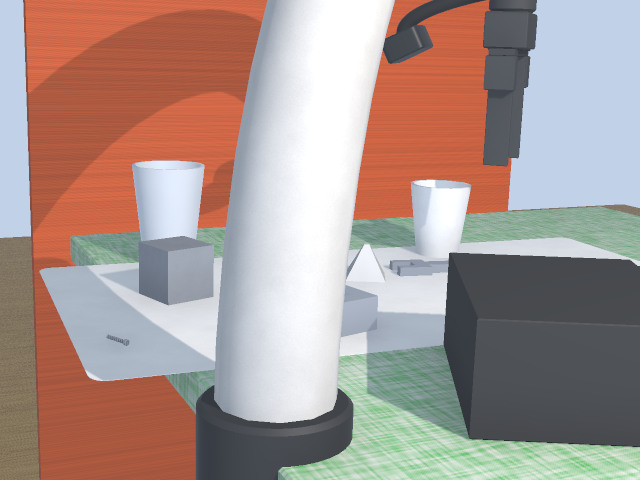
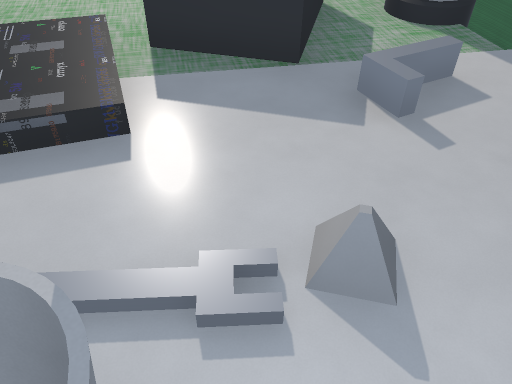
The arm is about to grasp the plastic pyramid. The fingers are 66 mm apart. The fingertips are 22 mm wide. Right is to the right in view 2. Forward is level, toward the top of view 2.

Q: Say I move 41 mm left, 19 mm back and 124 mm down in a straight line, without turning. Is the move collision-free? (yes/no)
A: no
